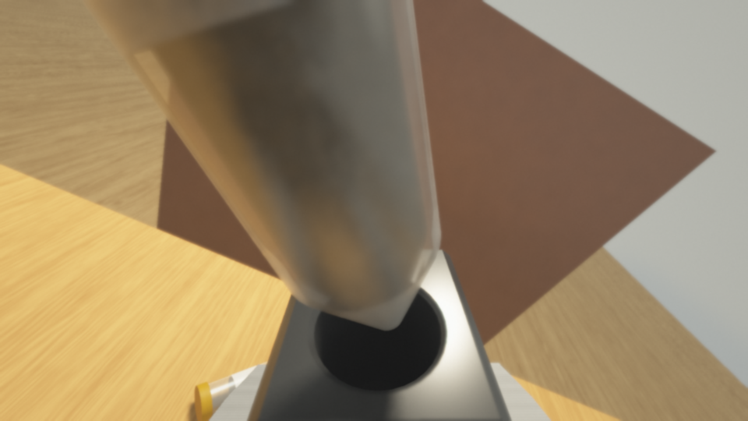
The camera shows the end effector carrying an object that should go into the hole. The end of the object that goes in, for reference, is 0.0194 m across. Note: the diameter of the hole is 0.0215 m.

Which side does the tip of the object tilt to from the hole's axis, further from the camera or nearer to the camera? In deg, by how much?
10° further
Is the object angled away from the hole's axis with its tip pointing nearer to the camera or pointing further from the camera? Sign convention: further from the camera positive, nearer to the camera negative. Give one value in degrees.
10
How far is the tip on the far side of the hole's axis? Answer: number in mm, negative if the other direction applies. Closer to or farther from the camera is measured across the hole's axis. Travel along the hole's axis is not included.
-1
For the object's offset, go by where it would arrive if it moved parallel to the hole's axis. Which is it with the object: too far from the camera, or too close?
Too close to the camera, 1 mm.
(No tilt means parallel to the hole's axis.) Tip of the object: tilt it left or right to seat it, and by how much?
Left by 12°
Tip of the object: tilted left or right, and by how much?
Right by 12°
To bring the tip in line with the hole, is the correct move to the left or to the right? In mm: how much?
2 mm left
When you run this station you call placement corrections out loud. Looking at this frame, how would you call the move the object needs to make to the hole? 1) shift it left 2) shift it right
1
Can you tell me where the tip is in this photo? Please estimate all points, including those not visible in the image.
x=387, y=315
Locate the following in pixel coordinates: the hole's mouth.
x=377, y=321
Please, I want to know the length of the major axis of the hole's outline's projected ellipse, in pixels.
128
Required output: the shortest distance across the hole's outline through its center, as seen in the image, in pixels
109
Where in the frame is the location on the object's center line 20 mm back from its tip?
x=353, y=224
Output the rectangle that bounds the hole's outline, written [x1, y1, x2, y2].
[313, 277, 441, 386]
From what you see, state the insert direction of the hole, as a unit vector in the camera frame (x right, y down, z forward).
[0.01, 0.87, 0.49]
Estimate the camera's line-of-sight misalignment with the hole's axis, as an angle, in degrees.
39
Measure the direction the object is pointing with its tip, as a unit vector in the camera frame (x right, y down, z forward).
[0.23, 0.76, 0.61]
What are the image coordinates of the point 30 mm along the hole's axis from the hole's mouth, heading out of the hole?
x=375, y=147
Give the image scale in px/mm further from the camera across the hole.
4.9
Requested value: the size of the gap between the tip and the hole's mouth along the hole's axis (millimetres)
3
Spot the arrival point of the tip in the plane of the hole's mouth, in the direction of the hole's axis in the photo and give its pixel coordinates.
x=387, y=328
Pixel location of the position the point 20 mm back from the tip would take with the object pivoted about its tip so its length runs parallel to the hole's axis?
x=389, y=205
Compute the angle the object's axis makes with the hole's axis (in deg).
16
